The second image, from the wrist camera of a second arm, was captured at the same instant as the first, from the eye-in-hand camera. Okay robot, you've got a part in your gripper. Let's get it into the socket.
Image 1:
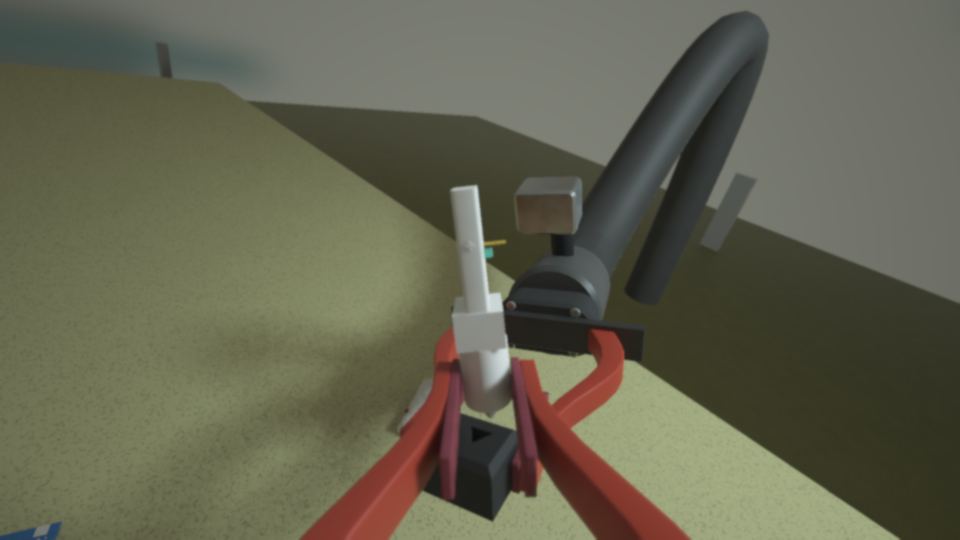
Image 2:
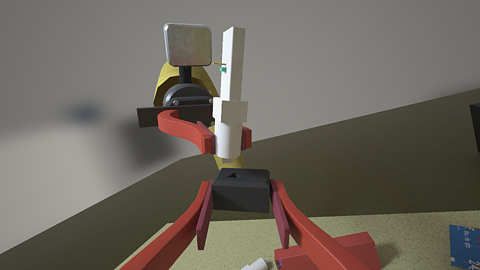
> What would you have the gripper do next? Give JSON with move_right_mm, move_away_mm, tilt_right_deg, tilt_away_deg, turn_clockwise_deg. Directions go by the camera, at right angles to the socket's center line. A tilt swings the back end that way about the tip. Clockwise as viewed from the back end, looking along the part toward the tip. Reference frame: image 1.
{"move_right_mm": -3.7, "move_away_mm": 1.2, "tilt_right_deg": 4, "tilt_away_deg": -2, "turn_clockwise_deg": 29}
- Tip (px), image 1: (490, 412)
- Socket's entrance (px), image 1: (478, 433)
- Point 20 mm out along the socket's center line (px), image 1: (475, 373)
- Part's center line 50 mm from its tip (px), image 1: (470, 241)
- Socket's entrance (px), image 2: (234, 175)
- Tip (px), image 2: (226, 161)
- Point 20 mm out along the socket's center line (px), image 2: (233, 140)
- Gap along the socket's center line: 8 mm
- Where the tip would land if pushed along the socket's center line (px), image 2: (226, 175)
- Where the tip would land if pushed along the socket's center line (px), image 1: (491, 436)
